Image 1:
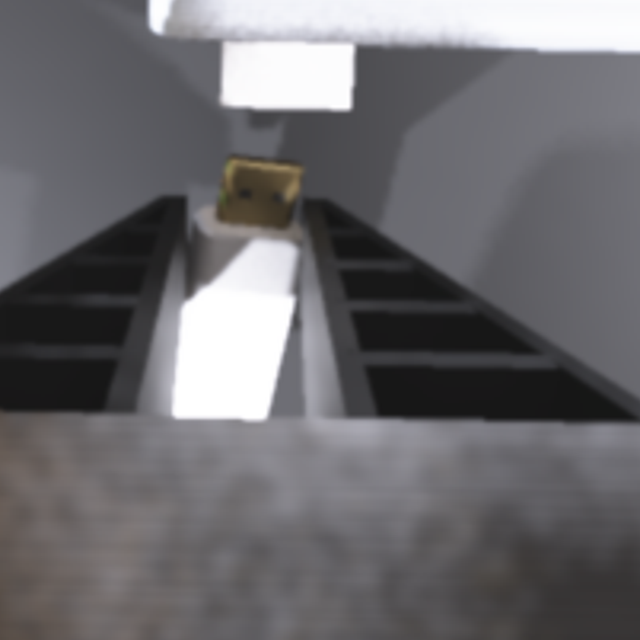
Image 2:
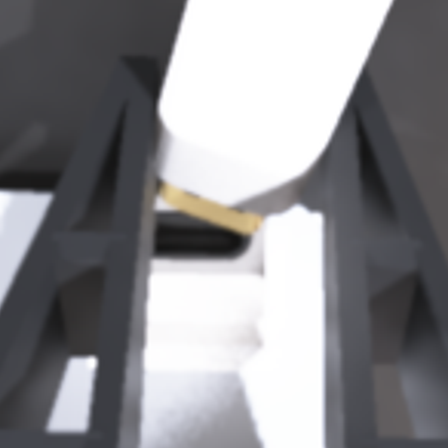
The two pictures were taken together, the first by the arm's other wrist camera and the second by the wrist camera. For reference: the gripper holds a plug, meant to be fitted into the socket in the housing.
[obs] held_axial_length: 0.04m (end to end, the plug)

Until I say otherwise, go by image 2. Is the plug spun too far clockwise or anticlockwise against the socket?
clockwise
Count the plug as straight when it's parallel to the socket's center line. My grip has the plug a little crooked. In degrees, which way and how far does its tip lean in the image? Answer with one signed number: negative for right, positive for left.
11°
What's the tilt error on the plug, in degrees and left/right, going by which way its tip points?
11° left
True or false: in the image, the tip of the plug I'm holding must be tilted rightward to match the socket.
True
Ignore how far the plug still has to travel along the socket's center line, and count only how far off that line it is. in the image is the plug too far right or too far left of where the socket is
too far right
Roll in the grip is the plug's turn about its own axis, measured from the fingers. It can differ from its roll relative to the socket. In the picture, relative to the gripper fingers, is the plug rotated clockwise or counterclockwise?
It's rotated clockwise.
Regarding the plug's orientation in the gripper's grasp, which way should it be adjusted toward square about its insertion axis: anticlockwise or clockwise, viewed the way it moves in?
Anticlockwise
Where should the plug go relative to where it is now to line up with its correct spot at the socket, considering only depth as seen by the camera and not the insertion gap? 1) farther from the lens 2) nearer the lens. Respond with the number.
1
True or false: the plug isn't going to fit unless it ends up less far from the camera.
False
